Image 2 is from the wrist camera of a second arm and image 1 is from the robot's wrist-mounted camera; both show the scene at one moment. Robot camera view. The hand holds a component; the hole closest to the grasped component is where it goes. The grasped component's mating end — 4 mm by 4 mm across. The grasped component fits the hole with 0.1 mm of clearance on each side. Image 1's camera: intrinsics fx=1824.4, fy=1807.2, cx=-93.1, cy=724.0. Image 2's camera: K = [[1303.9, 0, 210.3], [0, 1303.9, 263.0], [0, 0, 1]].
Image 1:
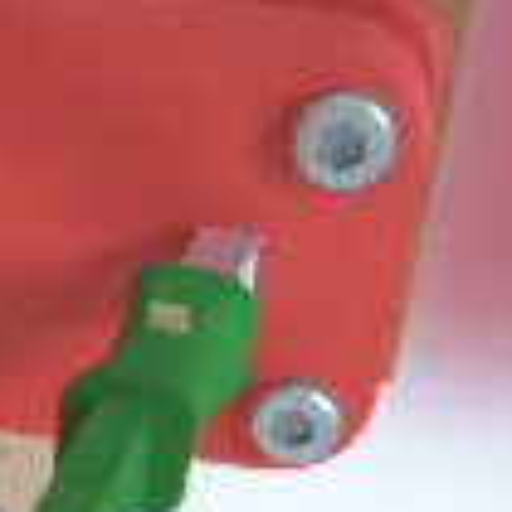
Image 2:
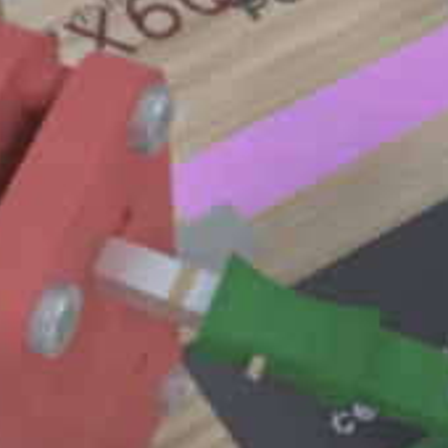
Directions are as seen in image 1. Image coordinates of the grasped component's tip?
[230, 252]

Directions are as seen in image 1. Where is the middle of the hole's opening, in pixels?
[169, 320]

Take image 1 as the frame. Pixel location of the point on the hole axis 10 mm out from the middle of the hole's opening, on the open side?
[144, 392]

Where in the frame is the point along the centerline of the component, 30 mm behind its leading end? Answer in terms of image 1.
[99, 486]

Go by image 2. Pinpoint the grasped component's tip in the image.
[99, 262]

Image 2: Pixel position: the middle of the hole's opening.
[124, 227]

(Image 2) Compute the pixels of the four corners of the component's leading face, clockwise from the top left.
[106, 238], [105, 255], [91, 284], [92, 268]

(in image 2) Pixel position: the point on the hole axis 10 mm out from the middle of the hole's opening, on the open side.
[221, 259]

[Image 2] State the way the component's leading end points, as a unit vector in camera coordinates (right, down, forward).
[-0.93, -0.36, 0.08]

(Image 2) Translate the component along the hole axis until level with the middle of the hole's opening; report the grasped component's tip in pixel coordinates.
[95, 260]

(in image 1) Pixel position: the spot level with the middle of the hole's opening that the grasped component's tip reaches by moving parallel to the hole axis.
[231, 250]

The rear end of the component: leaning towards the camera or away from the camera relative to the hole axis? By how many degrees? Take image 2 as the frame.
away, 6 degrees

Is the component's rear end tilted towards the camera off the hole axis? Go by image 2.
no

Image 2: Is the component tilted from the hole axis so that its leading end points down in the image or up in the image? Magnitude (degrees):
up, 3 degrees

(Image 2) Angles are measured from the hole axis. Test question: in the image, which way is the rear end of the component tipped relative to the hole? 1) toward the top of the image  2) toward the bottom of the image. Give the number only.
2

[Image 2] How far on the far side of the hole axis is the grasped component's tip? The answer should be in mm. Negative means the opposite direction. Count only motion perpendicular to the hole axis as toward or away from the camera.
-6.1

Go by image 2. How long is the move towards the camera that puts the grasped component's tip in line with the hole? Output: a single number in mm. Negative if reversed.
-6.1

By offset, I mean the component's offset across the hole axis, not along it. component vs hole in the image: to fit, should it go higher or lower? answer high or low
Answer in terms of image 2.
high
